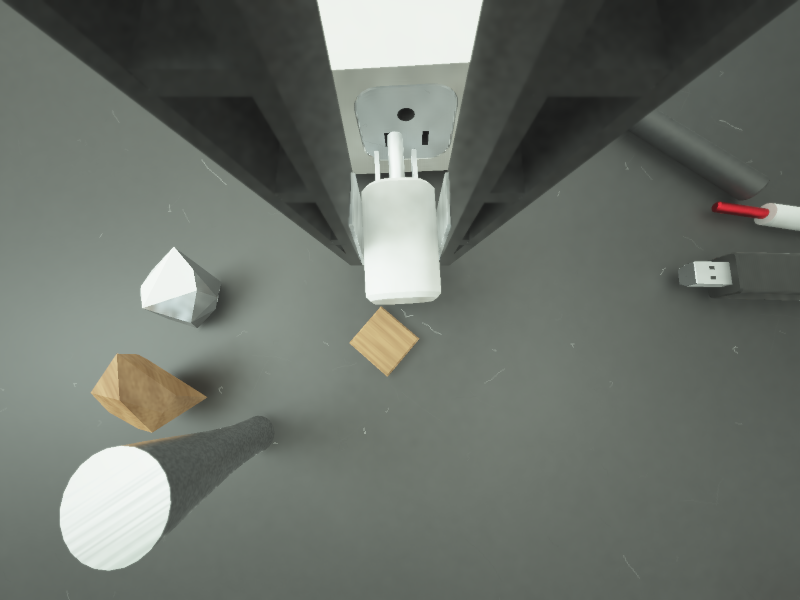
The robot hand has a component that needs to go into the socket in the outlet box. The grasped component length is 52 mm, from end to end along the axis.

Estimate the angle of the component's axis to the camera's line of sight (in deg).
59°

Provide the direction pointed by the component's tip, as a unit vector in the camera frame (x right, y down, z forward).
[-0.05, -1.00, 0.08]

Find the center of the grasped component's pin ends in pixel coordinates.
[395, 145]

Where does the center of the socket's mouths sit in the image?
[406, 128]

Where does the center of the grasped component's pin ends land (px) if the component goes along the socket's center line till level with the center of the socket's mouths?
[394, 134]

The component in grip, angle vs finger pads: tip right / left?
left

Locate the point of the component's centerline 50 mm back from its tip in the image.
[403, 295]

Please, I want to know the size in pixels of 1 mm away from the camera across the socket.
2.2

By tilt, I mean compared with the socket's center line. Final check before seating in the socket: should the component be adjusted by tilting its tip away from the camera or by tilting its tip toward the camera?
It should be adjusted by tilting its tip 5° away from the camera.

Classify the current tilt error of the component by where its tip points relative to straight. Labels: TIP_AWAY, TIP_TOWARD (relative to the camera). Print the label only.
TIP_TOWARD

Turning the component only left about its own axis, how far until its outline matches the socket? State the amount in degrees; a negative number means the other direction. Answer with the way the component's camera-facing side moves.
2

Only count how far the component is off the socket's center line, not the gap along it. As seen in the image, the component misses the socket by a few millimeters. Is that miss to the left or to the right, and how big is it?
To the left, 3.9 mm

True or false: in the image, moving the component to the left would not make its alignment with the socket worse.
False

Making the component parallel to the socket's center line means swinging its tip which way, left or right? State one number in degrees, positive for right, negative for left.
2

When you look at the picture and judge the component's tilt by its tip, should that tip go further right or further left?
The tip should go further right.

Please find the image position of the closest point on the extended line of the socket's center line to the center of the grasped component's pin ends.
[406, 139]

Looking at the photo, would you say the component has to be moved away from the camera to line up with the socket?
No

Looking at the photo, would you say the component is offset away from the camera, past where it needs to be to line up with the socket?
Yes
